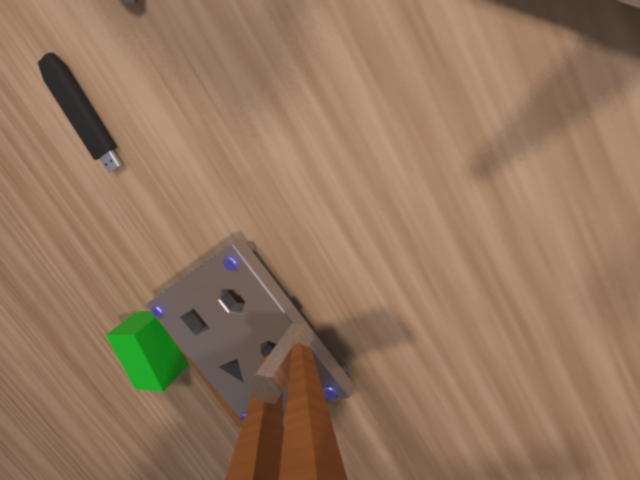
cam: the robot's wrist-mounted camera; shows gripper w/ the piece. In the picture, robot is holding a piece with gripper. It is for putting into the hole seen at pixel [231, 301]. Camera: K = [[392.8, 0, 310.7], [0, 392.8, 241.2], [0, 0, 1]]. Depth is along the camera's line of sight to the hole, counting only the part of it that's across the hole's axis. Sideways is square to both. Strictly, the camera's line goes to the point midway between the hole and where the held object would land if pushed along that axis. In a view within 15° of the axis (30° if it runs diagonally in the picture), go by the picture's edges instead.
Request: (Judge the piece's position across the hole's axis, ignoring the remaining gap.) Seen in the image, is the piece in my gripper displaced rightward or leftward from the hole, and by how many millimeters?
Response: Rightward, 27 mm

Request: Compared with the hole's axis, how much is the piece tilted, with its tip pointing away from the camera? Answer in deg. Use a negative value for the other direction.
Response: 7.1

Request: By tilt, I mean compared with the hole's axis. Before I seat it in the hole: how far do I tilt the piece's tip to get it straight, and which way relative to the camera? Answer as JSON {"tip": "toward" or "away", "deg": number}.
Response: {"tip": "toward", "deg": 7.1}

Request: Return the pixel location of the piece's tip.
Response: [300, 335]

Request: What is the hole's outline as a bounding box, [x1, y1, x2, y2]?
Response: [219, 289, 244, 313]

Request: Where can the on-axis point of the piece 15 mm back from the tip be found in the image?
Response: [283, 360]

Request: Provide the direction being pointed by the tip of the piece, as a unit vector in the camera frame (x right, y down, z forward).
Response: [0.32, -0.32, 0.89]

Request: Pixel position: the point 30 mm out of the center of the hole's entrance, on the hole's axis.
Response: [182, 351]

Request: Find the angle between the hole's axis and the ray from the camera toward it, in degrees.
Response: 47.6

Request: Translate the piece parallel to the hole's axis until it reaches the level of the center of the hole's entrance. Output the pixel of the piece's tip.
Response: [308, 322]
